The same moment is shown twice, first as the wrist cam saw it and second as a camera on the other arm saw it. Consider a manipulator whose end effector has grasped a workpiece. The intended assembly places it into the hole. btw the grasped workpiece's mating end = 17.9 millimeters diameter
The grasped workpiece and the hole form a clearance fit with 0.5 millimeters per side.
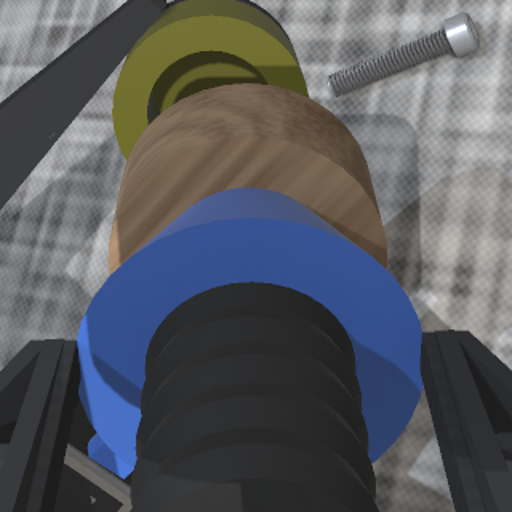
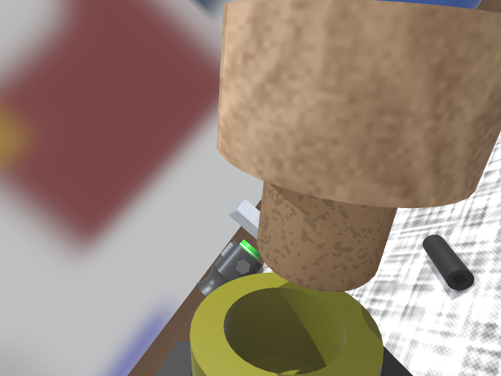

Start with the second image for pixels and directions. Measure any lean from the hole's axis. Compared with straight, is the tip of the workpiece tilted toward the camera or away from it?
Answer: The tip is tilted 6.0° away from the camera.
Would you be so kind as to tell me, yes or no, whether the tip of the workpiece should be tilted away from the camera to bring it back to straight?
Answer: No
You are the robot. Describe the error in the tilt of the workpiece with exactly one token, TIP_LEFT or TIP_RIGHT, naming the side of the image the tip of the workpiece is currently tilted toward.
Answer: TIP_LEFT
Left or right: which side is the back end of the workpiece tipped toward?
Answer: Right
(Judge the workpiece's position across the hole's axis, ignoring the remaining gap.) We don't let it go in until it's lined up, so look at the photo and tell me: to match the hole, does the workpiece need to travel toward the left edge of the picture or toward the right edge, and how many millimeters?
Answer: Toward the left edge, 4 mm
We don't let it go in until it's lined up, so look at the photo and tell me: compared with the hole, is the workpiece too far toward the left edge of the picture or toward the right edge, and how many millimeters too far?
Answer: Toward the right edge, 4 mm
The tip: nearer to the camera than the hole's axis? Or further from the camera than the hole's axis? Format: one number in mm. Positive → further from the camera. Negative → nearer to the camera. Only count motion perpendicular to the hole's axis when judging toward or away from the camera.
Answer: 3
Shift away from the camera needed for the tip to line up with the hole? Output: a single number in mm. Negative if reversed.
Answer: -3
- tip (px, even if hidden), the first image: [245, 145]
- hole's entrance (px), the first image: [211, 114]
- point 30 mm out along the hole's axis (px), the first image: [210, 178]
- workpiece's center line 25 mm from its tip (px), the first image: [247, 236]
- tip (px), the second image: [314, 252]
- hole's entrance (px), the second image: [283, 323]
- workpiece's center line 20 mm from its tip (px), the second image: [342, 120]
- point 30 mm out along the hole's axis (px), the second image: [292, 129]
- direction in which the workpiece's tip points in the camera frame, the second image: [-0.09, 0.90, 0.42]
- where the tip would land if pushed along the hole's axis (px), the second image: [310, 315]
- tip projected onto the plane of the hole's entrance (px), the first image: [243, 123]
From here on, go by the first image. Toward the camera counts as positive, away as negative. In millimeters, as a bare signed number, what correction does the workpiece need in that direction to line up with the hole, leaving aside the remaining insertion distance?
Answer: 2
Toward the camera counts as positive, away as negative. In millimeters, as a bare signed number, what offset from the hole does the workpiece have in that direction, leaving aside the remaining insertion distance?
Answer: -2
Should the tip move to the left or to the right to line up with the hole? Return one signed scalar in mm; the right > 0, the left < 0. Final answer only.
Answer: -5
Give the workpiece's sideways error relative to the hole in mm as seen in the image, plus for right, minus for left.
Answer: +5 mm
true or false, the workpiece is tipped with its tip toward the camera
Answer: true
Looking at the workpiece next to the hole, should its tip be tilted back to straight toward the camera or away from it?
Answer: Its tip should be tilted back away from the camera.
